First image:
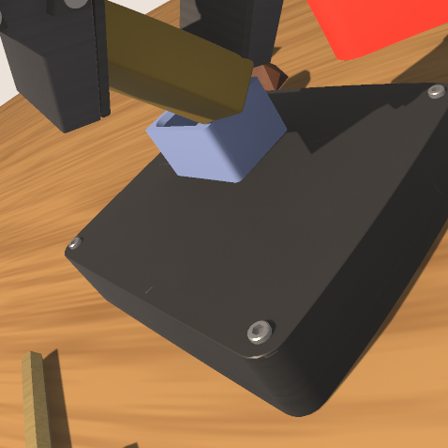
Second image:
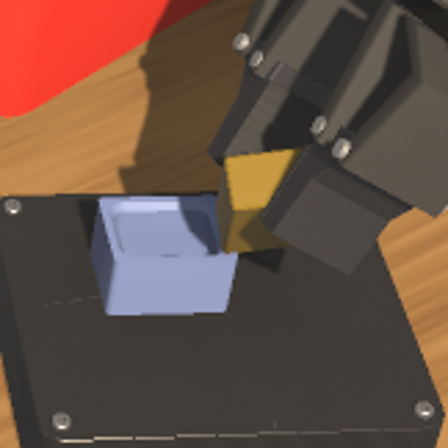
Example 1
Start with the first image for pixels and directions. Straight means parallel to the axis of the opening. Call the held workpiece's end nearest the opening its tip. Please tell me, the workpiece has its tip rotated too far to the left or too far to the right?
Too far to the right.

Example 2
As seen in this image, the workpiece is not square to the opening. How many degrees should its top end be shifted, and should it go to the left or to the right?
32 degrees, to the right

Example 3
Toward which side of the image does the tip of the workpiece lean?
Right

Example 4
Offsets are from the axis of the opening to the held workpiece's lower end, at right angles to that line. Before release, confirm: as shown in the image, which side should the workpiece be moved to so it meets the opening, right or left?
Left

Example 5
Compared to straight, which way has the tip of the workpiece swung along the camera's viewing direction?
Away from the camera

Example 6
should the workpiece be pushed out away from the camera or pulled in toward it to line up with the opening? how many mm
pushed out away from the camera, 21 mm

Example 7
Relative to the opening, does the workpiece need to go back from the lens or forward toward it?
Back from the lens, 21 mm.
